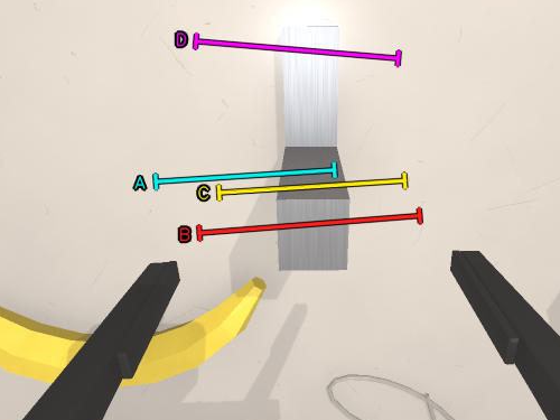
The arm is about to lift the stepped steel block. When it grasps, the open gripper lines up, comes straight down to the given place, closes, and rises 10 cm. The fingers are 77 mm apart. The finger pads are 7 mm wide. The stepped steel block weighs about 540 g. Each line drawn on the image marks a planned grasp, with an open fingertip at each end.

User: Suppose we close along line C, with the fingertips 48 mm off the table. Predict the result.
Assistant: It's held firmly, and lifts cleanly.
